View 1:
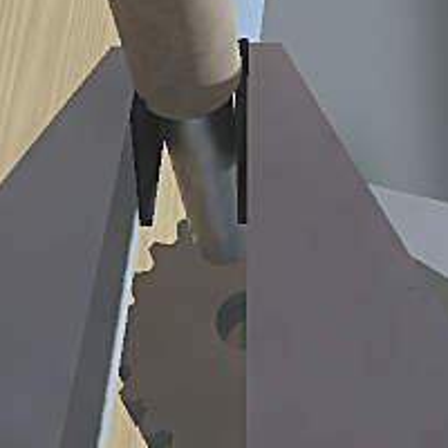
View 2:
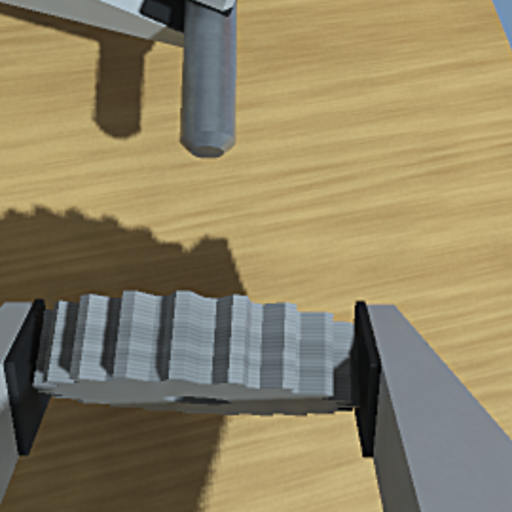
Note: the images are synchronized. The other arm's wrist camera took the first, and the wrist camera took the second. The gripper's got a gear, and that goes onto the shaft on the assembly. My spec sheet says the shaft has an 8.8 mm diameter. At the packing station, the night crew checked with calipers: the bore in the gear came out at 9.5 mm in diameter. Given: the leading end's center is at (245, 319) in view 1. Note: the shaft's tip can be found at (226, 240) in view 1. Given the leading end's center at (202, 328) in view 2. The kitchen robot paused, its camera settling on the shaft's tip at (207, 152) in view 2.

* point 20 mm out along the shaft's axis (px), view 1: (240, 301)
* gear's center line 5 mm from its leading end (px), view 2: (199, 365)
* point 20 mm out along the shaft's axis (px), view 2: (203, 280)
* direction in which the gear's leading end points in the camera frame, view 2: [0.05, -0.92, 0.39]
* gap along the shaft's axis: 26.9 mm
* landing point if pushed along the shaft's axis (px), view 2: (207, 152)
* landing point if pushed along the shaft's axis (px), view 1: (227, 240)
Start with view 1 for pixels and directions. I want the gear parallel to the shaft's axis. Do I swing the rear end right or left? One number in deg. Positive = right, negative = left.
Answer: -1
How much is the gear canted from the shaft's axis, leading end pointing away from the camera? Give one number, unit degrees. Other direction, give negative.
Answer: 4
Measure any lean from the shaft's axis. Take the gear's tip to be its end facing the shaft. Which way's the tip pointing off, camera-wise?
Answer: Away from the camera.
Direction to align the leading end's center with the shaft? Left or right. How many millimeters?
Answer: left, 0.1 mm
